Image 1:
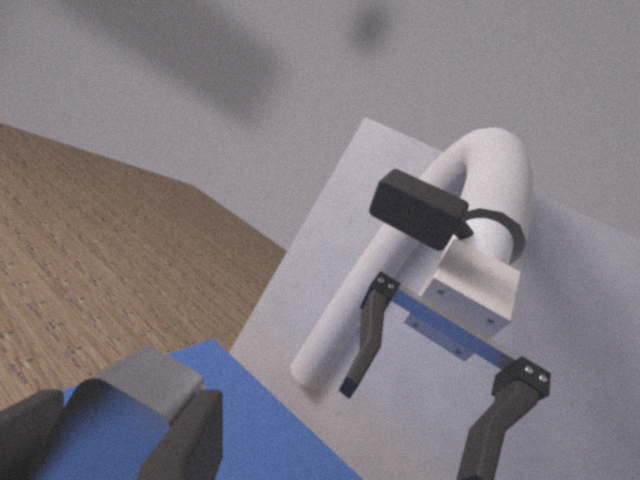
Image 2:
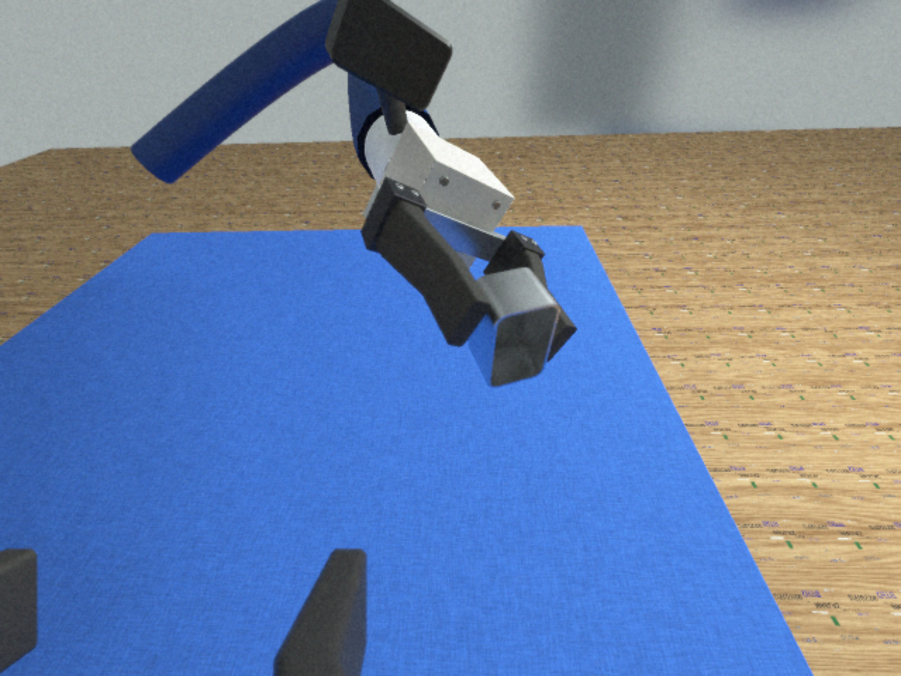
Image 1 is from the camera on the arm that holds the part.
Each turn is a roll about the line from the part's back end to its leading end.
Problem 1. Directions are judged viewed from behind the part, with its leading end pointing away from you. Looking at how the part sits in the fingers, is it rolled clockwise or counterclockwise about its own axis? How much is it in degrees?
Clockwise, 31°
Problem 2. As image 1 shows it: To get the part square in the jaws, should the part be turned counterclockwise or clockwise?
Counterclockwise
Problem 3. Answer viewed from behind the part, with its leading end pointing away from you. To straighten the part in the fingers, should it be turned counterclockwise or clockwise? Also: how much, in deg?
Counterclockwise, 31°
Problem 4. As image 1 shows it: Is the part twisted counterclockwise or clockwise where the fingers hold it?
Clockwise
